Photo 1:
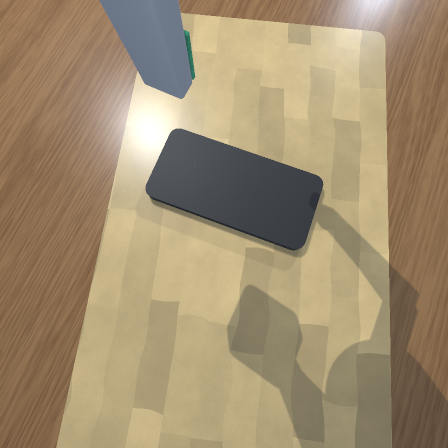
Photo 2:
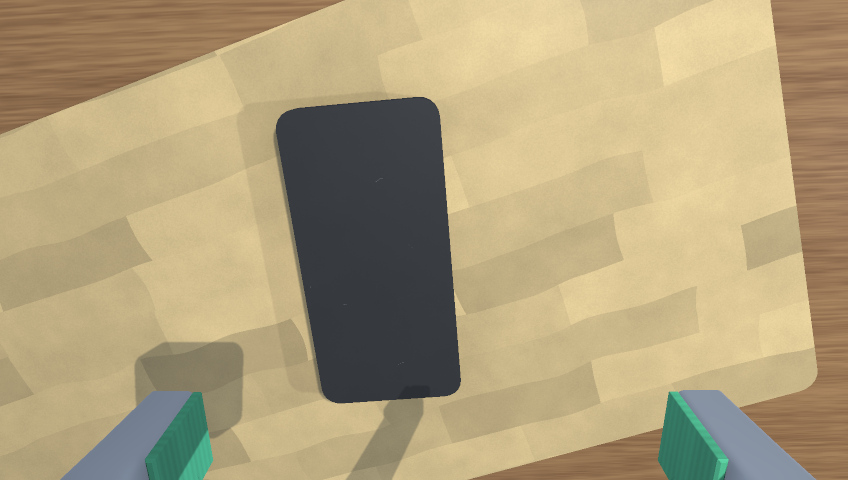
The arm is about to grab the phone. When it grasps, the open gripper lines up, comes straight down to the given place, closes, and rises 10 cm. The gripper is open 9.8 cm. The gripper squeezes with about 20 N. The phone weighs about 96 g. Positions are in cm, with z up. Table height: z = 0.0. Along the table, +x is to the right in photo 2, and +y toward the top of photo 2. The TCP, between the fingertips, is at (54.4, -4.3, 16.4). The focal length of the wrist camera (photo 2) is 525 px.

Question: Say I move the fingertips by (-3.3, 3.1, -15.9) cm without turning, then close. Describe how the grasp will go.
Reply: It's held firmly, and lifts cleanly.
